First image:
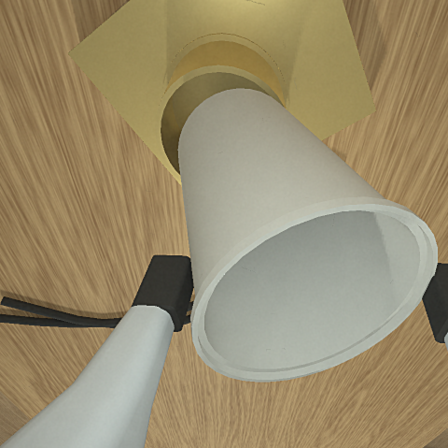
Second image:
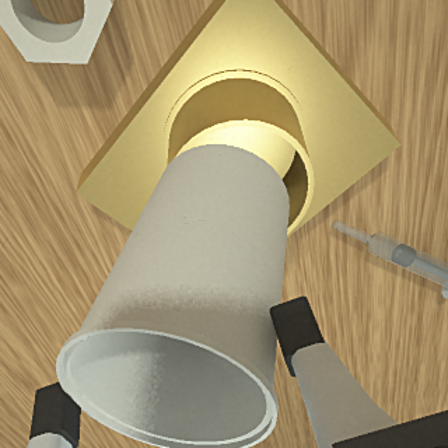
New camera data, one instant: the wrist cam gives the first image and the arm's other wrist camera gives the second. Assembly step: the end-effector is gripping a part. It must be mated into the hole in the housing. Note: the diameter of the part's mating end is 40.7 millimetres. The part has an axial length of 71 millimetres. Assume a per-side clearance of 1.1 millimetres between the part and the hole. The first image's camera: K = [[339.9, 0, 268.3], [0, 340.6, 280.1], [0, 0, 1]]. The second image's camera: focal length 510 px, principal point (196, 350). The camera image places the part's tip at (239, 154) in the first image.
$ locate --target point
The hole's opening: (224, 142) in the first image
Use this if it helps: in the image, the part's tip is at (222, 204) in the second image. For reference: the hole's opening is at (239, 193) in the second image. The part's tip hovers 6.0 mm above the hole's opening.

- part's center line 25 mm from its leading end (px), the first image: (259, 193)
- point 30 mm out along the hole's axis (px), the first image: (221, 189)
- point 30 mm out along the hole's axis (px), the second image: (245, 253)
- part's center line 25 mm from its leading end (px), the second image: (205, 261)
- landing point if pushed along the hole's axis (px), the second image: (222, 194)
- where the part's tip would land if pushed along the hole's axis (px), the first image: (239, 146)
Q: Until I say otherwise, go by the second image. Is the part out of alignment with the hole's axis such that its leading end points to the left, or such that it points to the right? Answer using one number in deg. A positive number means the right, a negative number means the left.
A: 13
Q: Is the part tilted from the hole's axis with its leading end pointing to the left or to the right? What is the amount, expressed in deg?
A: 13 degrees right
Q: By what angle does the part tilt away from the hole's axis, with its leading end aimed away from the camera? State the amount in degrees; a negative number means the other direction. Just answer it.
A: -3
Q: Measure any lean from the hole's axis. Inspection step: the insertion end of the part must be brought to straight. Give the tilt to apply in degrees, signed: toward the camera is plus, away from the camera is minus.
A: -3°
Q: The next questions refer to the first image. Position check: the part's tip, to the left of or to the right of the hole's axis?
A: right
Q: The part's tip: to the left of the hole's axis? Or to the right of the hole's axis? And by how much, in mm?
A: 5.3 mm right
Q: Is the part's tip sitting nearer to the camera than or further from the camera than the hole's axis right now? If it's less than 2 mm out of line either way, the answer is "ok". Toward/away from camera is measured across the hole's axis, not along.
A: ok
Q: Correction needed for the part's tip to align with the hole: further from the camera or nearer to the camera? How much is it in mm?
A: 1.1 mm nearer
